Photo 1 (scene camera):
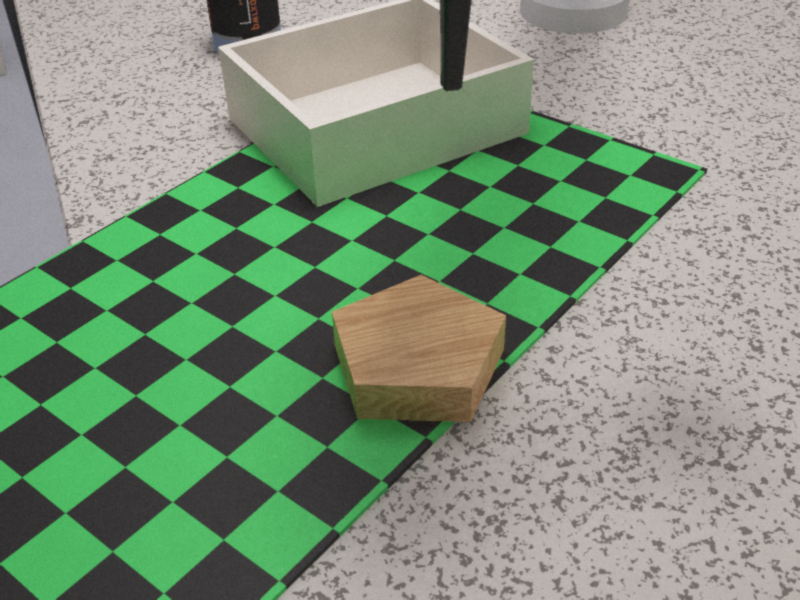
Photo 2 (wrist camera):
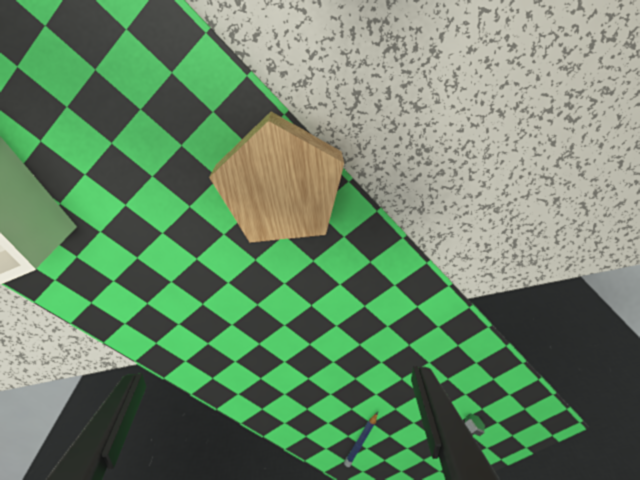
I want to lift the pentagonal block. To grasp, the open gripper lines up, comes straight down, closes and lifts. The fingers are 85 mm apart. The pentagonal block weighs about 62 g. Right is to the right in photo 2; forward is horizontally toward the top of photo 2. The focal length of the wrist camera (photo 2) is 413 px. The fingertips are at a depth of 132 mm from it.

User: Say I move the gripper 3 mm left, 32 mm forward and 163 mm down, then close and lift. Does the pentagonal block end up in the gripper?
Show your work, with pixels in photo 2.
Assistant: Open fingertips: (215, 128) and (354, 127)
Their height above the table: 11 mm
Way in: clear.
The fingers overlap it by 11 mm from their tips.
They meet a corner or a slope.
That's too steep for friction to hold.
Answer: No

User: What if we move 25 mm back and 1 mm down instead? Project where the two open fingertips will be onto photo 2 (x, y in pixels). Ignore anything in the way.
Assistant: (161, 424) and (402, 418)

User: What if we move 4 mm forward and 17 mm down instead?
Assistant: (158, 333) and (402, 328)

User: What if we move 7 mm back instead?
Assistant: (150, 393) and (410, 386)

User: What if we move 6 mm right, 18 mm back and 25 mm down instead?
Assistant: (190, 359) and (406, 354)

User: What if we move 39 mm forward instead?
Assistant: (113, 281) and (427, 275)

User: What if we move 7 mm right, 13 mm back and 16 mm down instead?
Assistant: (186, 368) and (416, 363)

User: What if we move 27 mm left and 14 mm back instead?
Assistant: (72, 409) and (327, 402)
